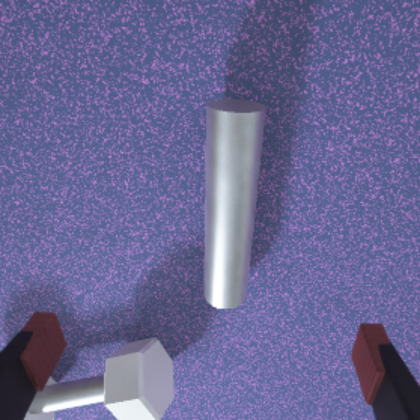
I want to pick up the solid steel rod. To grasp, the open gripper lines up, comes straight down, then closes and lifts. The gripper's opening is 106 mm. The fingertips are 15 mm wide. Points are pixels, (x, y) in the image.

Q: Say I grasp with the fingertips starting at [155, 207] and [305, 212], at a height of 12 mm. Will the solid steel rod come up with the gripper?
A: Yes
